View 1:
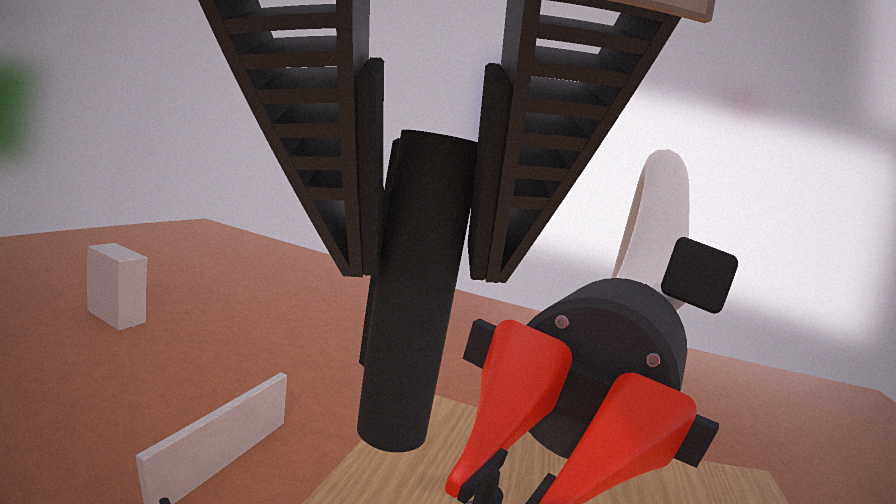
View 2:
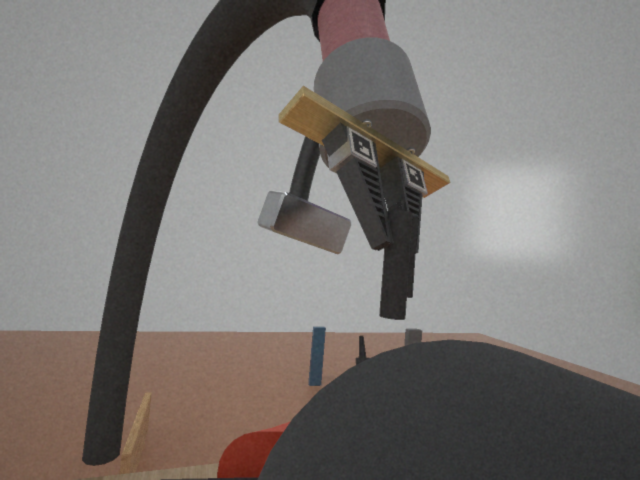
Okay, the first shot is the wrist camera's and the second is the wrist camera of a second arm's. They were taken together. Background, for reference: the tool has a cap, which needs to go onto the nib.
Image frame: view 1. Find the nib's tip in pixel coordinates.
(495, 472)
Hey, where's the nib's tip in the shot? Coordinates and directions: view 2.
(361, 335)
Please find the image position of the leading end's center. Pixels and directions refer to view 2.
(392, 317)
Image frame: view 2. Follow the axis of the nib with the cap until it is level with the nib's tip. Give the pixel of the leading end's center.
(394, 338)
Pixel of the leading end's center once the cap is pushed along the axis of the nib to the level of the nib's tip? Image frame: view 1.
(392, 462)
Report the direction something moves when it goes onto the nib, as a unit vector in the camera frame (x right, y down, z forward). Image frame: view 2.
[0.01, 0.91, -0.41]
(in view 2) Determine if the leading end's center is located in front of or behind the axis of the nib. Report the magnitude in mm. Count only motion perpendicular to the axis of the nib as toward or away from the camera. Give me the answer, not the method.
12.4 mm behind
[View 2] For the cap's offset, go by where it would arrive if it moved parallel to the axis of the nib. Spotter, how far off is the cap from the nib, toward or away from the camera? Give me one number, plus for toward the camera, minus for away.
-12.4 mm
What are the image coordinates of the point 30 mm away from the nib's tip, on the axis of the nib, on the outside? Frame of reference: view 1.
(524, 350)
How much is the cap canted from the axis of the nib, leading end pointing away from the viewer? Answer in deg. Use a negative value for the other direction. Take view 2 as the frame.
18
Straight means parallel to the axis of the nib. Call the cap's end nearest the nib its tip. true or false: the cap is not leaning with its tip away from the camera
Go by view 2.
false
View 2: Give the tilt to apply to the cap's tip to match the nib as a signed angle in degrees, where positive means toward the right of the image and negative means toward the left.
+9°
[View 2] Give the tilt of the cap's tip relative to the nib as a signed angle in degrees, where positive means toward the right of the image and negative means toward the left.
-9°
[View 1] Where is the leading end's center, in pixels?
(391, 432)
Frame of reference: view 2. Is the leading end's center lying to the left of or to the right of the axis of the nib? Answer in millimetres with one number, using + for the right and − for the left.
13.4
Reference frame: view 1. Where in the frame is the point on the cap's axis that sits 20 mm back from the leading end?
(409, 321)
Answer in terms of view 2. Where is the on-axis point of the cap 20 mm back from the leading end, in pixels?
(395, 272)
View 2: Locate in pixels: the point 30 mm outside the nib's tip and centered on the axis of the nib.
(357, 265)
